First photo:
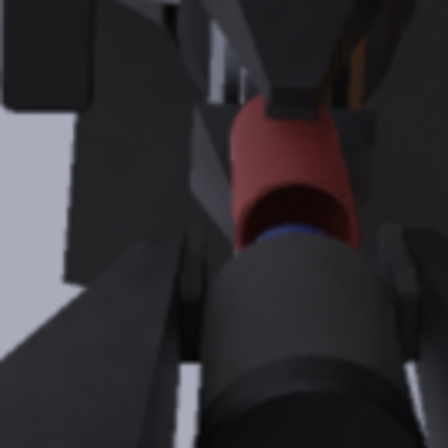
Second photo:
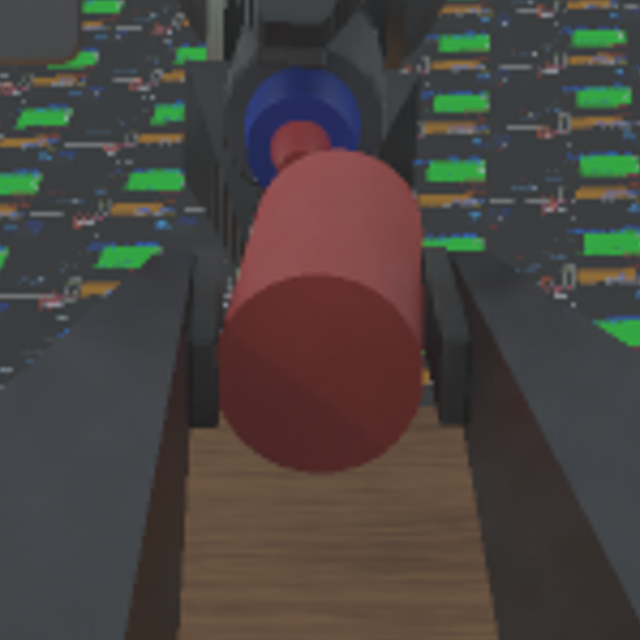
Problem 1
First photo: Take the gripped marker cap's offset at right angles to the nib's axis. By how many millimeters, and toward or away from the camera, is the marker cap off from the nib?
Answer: 4.5 mm away from the camera.
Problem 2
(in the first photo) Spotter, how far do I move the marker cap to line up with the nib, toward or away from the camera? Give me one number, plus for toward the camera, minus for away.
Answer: +4.5 mm
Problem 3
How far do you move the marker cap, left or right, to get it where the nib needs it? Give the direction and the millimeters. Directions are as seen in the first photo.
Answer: 0.8 mm left
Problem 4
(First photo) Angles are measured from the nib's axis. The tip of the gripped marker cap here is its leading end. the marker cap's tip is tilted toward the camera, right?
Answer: no
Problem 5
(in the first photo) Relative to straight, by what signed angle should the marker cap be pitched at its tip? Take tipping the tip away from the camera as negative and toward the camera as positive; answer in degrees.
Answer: +2°
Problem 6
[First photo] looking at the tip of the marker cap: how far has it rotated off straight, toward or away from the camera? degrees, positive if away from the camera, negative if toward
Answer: +2°
